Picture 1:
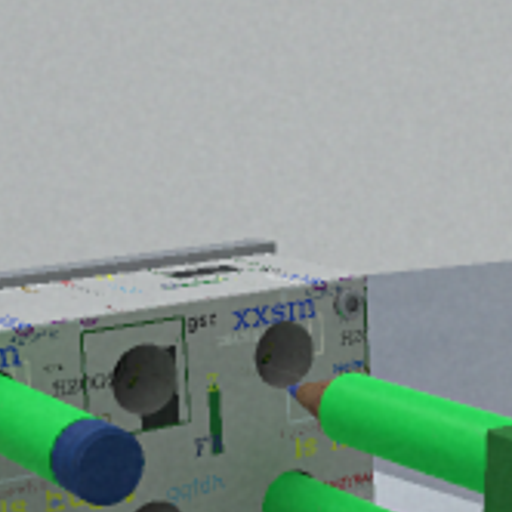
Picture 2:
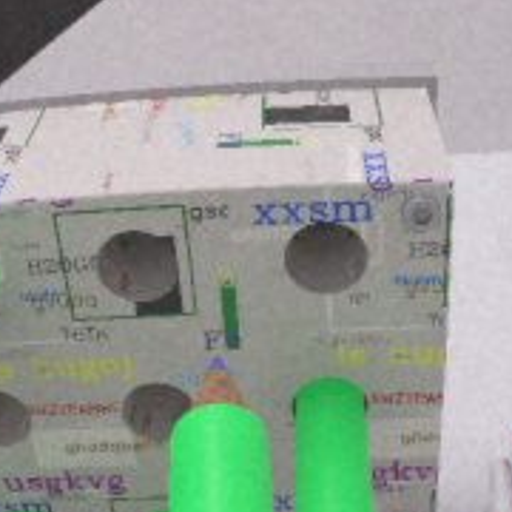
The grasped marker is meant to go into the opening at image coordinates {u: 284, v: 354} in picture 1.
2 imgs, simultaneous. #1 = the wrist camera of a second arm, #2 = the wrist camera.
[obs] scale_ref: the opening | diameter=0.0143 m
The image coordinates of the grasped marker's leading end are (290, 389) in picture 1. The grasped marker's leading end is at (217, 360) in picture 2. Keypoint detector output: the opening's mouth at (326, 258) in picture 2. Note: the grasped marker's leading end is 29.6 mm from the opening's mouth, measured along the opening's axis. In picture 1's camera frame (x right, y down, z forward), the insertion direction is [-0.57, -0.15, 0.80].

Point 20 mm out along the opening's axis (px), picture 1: (337, 371)
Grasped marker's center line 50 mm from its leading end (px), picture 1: (466, 446)
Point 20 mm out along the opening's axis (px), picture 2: (330, 324)
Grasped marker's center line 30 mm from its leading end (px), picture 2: (220, 505)
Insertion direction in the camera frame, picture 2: [0.04, -0.66, 0.75]
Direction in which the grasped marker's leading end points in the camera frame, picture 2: [-0.02, -0.67, 0.74]
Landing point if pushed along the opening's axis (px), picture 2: (226, 257)
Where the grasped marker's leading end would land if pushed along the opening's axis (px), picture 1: (213, 363)
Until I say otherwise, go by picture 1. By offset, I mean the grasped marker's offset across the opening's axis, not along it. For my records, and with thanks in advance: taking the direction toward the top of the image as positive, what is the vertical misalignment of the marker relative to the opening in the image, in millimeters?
-6.1 mm
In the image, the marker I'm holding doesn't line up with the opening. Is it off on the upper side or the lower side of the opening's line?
lower
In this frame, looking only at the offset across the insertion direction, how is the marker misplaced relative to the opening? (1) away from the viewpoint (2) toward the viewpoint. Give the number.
2
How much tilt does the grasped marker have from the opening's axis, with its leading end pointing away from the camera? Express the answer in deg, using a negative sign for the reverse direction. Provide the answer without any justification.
-4
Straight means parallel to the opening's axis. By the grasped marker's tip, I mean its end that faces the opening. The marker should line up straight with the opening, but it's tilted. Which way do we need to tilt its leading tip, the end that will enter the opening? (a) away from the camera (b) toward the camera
a
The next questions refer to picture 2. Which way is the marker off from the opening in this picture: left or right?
left
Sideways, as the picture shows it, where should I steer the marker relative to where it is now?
Further right
